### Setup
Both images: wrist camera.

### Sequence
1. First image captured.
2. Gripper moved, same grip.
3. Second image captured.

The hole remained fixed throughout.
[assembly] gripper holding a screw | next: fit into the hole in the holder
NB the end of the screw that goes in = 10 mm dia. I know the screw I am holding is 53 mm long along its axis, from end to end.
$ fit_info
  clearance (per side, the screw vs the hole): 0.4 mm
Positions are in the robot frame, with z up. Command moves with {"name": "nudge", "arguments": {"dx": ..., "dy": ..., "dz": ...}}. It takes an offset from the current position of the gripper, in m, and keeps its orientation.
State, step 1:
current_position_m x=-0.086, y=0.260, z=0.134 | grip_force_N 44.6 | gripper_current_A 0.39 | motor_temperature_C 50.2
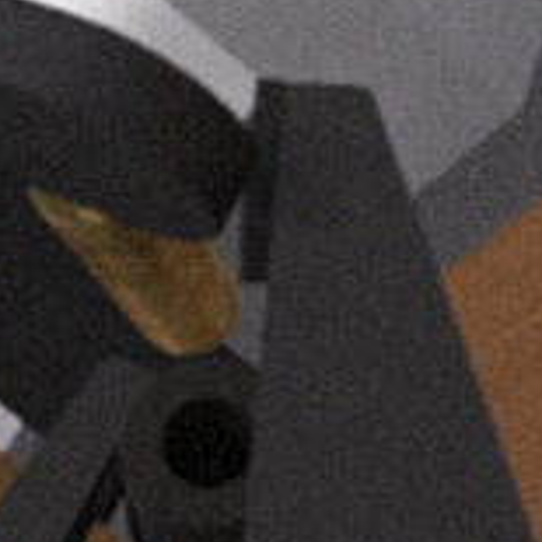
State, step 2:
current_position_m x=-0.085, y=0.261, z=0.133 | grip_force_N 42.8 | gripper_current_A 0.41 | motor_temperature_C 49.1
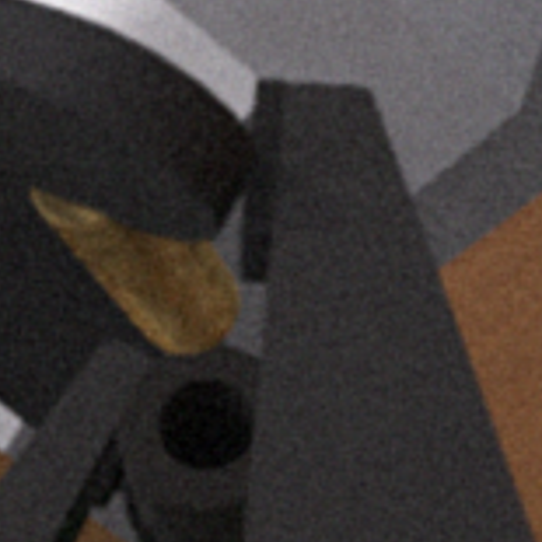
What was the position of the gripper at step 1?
x=-0.086, y=0.260, z=0.134

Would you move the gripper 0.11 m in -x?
{"name": "nudge", "arguments": {"dx": -0.110, "dy": 0.000, "dz": 0.000}}

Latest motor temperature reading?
49.1 C
